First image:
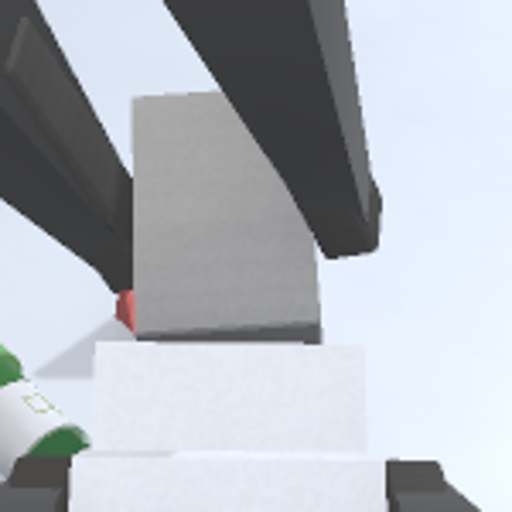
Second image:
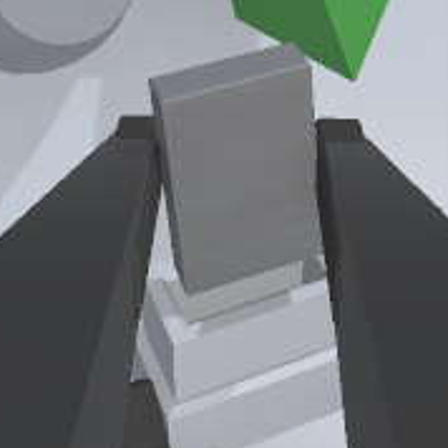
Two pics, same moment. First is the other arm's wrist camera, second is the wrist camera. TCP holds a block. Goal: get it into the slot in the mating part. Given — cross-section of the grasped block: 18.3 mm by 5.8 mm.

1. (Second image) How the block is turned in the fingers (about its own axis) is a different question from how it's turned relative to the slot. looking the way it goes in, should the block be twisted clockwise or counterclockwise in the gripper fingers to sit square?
clockwise
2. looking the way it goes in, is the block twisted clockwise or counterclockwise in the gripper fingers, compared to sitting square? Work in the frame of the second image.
counterclockwise
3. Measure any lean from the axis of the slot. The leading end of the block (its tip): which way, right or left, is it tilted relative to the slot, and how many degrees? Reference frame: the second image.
Right, 6°
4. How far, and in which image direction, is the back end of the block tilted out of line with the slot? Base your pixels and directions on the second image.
6° to the left
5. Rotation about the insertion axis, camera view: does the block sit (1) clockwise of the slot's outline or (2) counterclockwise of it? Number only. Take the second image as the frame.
1
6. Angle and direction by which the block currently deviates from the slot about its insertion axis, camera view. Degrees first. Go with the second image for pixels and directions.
4° clockwise
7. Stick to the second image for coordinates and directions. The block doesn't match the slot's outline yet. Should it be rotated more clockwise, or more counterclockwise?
It should be rotated more counterclockwise.
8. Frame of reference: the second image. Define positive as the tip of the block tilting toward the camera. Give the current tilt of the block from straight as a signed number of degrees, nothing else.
5
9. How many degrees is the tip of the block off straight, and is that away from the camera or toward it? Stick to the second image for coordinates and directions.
5°, toward the camera
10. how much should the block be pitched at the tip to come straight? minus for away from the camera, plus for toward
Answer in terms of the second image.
-5°
